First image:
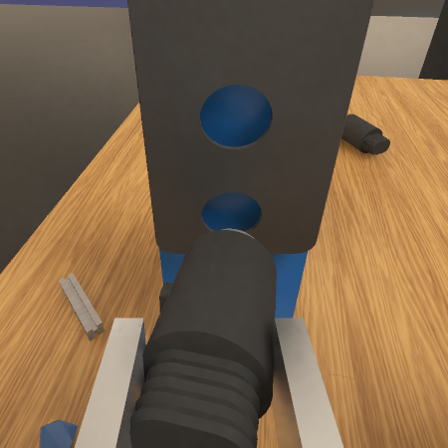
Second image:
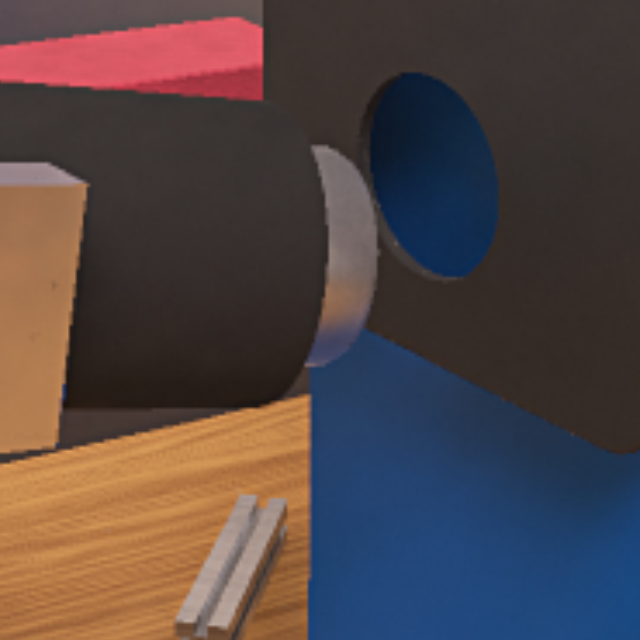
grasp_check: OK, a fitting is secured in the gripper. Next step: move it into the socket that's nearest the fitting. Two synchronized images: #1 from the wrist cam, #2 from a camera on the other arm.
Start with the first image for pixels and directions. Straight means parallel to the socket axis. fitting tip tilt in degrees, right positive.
11
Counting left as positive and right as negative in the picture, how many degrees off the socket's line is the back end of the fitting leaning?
11°
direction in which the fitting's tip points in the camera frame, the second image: [0.89, 0.05, 0.45]
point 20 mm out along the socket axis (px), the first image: x=234, y=256
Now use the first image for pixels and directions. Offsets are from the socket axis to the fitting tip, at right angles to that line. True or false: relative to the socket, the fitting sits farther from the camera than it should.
True
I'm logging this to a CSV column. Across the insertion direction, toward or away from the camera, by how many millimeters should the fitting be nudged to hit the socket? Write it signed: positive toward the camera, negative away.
6.0
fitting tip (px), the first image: x=232, y=254
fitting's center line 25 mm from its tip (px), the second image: x=104, y=249
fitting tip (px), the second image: x=325, y=256
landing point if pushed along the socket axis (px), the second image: x=423, y=228
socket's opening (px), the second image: x=424, y=177
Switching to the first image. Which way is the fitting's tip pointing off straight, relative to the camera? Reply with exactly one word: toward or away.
away
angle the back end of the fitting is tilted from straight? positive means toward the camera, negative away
+13°
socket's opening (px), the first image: x=231, y=215
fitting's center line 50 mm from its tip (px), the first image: x=202, y=390
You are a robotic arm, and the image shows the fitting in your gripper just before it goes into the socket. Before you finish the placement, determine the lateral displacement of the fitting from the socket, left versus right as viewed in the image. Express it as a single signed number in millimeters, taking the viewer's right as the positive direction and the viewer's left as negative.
-0.6 mm
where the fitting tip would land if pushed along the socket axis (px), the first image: x=230, y=227
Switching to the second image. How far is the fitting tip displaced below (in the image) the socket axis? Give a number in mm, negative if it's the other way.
5.4
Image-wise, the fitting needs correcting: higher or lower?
Higher
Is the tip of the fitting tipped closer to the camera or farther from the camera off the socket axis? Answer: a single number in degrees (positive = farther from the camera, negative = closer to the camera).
-6
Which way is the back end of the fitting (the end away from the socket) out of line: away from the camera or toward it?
Away from the camera
